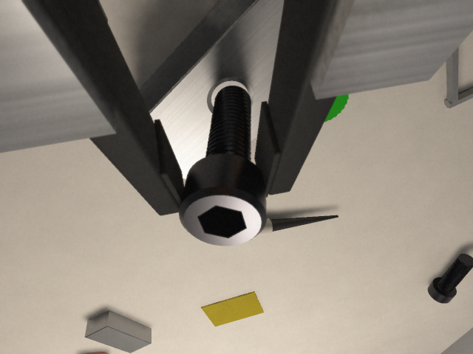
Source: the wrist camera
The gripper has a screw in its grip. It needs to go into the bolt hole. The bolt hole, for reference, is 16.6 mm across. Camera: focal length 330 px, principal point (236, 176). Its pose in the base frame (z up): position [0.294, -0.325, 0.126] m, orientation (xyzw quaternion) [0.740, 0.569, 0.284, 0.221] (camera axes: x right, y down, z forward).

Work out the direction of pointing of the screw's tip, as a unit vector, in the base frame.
[0.03, 0.20, -0.98]
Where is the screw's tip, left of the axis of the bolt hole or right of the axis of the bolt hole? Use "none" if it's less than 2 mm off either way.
none
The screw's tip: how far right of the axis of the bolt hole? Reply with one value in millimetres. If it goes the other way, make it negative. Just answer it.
0.8
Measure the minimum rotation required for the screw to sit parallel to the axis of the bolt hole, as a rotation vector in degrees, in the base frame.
[-12, 2, 0]
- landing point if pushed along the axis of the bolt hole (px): (232, 99)
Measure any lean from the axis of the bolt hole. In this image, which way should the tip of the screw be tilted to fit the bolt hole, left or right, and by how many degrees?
Left, 12 degrees
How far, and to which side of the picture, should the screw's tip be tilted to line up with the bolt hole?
12° to the left
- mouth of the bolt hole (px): (230, 99)
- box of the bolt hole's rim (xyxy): [211, 81, 249, 116]
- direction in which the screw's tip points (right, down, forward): [0.04, -0.67, 0.74]
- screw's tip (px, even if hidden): (233, 101)
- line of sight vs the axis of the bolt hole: 29°
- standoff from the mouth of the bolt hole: 1.6 mm
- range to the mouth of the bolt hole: 14.7 cm
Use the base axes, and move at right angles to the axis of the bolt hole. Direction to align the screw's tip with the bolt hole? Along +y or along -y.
-y
